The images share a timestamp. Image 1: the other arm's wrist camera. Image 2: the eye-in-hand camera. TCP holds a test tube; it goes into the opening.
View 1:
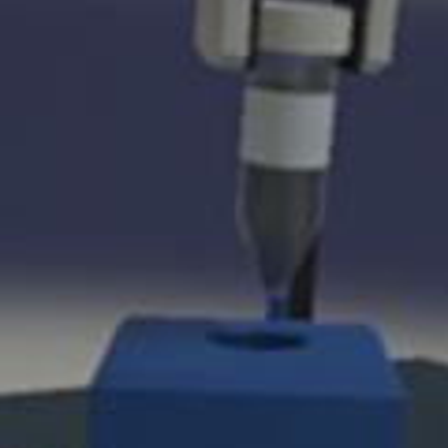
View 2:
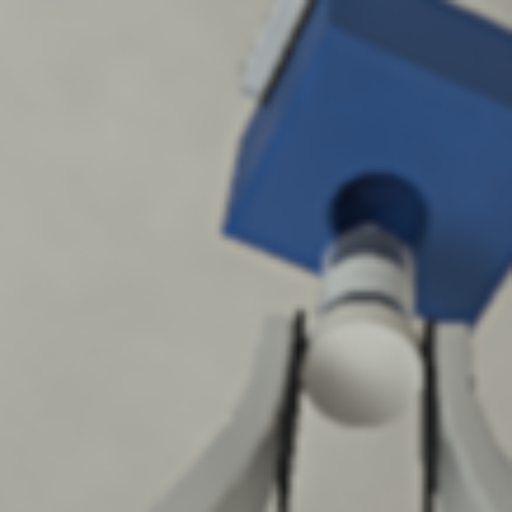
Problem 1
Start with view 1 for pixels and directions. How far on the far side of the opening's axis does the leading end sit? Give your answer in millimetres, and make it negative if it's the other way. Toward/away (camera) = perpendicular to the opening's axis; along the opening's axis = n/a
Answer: -0.6

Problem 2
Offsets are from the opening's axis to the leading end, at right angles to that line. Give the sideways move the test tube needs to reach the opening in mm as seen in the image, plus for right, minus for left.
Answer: -1.8 mm

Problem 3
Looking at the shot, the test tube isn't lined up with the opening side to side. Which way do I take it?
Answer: Left

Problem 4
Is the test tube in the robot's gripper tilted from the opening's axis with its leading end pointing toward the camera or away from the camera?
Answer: Away

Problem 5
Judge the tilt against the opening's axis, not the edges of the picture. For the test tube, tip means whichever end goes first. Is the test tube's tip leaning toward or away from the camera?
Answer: It's leaning away from the camera.

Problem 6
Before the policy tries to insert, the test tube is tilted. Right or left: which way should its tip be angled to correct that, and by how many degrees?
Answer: Right, 2.6 degrees

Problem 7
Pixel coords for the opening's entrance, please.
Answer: (258, 337)

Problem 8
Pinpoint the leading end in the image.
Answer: (272, 292)

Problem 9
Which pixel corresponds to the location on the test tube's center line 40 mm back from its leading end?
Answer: (296, 19)

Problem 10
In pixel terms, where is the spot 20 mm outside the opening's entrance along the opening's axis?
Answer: (263, 208)

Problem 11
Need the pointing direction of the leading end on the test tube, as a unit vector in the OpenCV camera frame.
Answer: [-0.08, 0.92, 0.39]

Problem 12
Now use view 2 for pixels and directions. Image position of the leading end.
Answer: (369, 235)

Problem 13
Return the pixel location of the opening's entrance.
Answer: (379, 218)

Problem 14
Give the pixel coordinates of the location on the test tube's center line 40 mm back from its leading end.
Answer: (362, 369)

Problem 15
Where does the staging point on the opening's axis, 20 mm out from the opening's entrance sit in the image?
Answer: (377, 289)

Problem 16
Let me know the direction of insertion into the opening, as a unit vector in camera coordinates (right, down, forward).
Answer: [0.03, -0.52, 0.85]

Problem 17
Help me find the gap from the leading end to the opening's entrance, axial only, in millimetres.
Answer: 7.3 mm

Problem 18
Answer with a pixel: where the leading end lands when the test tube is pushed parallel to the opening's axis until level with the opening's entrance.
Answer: (370, 211)

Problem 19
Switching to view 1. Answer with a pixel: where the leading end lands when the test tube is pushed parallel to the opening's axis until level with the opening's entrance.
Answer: (270, 338)
